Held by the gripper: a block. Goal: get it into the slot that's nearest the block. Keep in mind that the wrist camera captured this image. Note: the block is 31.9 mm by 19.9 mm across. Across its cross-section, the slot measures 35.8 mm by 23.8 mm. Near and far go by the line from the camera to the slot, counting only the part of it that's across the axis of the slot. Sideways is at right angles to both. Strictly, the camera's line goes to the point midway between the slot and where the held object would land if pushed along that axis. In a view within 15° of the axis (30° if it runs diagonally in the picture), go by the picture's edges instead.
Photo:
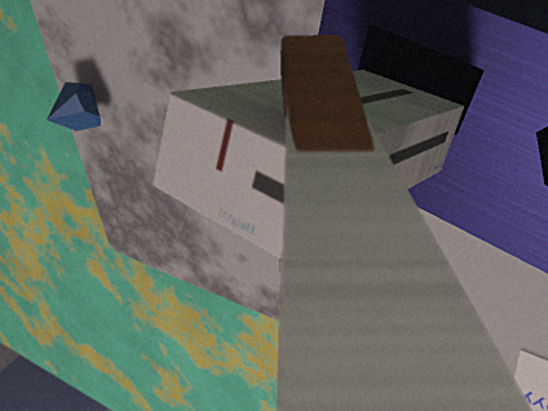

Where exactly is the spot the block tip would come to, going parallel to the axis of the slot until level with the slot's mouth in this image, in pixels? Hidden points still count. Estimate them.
[416, 101]
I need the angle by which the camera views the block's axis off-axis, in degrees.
23 degrees
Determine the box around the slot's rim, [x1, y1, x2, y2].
[352, 23, 484, 135]
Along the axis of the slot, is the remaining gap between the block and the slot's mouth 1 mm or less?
no
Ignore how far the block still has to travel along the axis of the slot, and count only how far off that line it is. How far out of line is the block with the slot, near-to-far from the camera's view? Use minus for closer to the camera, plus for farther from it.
+5.6 mm
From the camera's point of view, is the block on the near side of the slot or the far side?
The far side.
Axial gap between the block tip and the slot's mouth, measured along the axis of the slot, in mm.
11.3 mm
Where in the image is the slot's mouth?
[413, 79]
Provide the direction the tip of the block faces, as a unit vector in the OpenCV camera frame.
[0.58, -0.14, 0.80]
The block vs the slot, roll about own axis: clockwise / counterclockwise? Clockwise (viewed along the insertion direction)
counterclockwise
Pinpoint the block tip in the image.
[401, 118]
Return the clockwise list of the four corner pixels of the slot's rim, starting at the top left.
[369, 23], [484, 70], [456, 135], [352, 88]
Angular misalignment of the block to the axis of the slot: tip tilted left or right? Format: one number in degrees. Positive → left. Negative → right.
-13
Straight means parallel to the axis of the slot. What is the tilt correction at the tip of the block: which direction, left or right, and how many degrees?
Left, 13°
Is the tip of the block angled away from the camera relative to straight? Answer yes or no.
yes
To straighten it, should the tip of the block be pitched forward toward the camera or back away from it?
The tip should be pitched forward toward the camera.
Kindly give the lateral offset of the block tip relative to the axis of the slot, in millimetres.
7.5 mm
